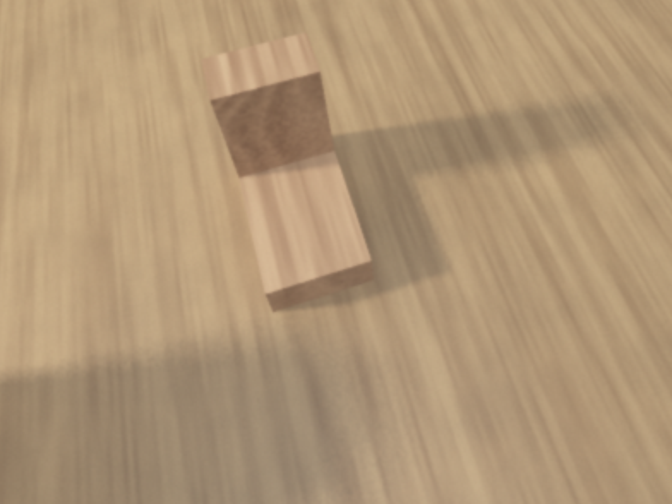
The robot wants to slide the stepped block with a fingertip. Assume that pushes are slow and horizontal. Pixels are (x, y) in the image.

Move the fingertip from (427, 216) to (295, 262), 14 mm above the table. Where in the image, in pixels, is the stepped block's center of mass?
(286, 161)

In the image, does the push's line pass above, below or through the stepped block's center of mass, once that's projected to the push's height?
Below it

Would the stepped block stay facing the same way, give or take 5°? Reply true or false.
false
